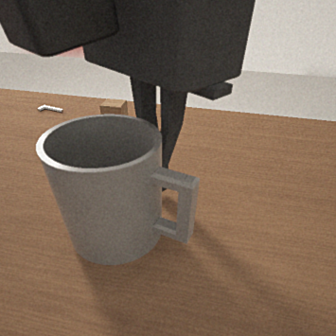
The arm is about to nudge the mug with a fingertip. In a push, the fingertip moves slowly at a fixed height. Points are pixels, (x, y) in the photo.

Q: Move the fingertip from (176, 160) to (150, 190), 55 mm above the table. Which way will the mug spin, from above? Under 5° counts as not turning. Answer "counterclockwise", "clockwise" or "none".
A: clockwise
